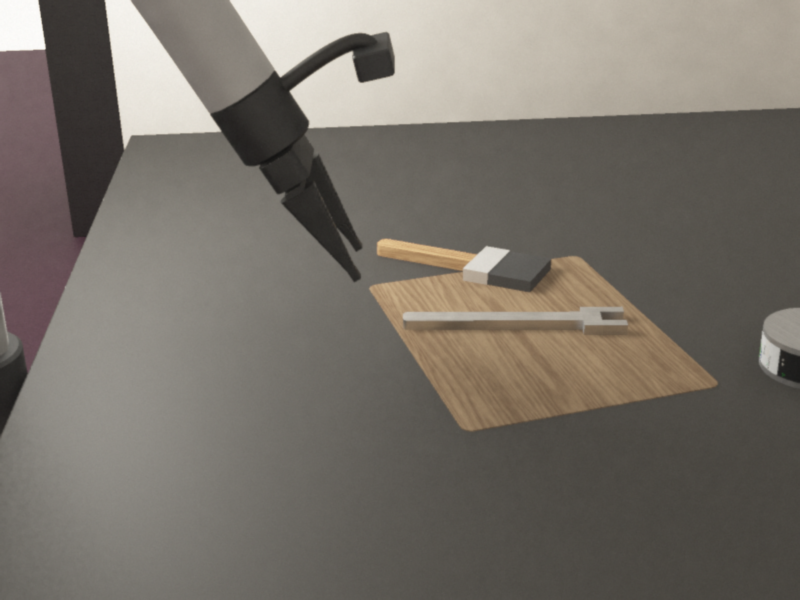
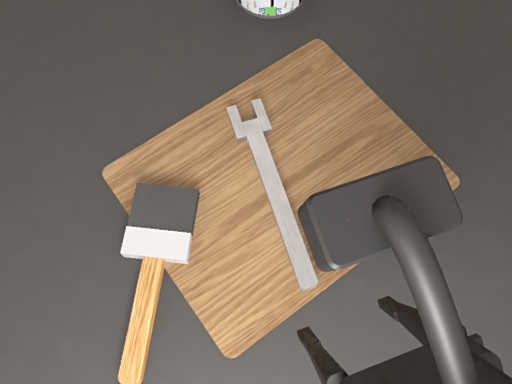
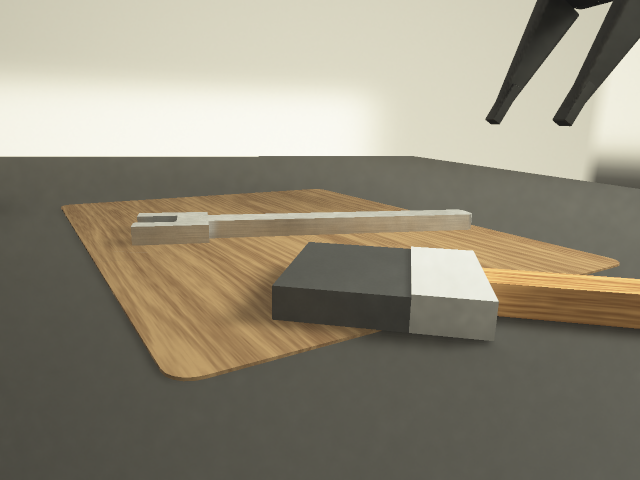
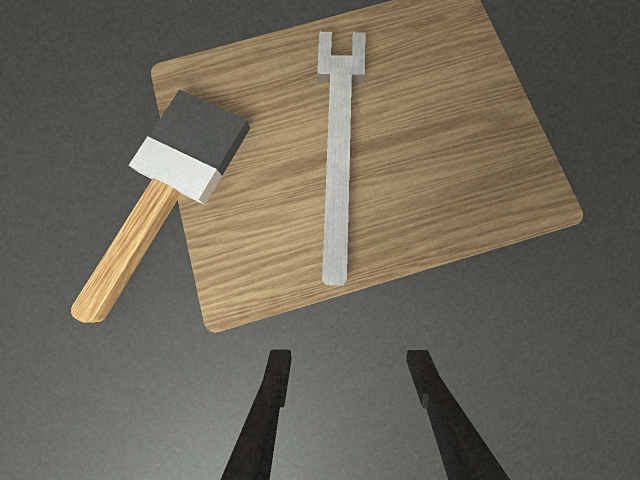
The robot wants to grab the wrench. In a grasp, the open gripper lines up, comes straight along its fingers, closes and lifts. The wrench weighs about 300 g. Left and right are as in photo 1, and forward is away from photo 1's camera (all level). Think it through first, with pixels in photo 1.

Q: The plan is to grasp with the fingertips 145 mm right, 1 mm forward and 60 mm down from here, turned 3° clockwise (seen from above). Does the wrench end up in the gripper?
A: Open fingertips: (520, 333) and (517, 305)
Their height above the table: 7 mm
Way in: clear.
The fingers overlap it by 5 mm from their tips.
Width at the pads: 16 mm
Once gripped, the pads press on it head-on.
Weight: about 300 g
Center of mass: (523, 320)
The pads can hold that.
Answer: Yes
